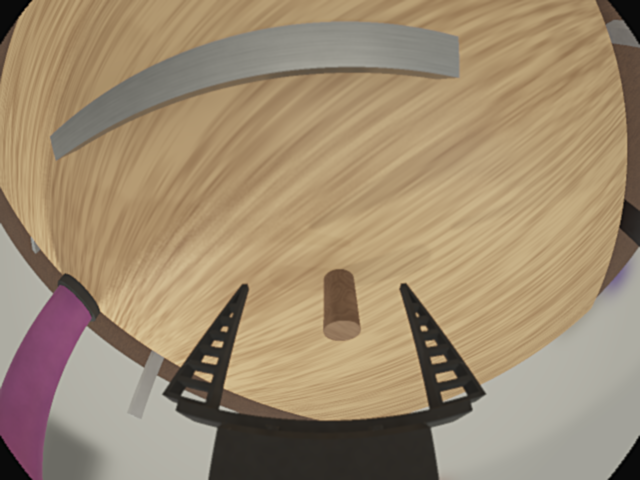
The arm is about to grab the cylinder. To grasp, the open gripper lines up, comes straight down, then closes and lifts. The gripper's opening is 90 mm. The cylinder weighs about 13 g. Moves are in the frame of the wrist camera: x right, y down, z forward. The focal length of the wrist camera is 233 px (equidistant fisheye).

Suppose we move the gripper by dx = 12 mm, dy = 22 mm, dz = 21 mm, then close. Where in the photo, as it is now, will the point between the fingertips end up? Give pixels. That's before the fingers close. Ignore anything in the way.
(341, 312)

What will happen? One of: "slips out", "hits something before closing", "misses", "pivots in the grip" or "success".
success

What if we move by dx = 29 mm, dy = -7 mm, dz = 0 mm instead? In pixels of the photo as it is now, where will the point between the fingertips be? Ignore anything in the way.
(373, 274)
